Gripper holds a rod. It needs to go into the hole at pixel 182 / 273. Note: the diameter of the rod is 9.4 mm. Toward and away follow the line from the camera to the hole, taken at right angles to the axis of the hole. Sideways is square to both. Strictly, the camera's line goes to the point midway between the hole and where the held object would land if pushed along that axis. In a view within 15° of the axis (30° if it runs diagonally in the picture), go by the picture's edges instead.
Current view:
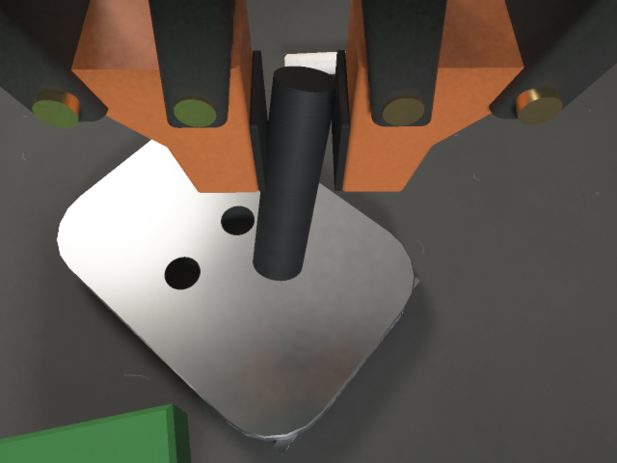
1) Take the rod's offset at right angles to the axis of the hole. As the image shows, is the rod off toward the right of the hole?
Yes
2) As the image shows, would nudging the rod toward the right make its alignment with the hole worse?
Yes
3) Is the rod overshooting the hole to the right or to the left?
right
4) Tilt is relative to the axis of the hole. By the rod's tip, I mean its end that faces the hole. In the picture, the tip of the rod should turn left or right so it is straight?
right
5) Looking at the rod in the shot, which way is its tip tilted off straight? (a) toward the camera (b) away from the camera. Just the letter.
a
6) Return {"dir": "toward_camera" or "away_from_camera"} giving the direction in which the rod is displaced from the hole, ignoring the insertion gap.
{"dir": "toward_camera"}
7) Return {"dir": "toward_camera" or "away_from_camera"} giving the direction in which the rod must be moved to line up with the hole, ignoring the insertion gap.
{"dir": "away_from_camera"}
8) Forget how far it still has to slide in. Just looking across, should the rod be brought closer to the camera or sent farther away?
farther away
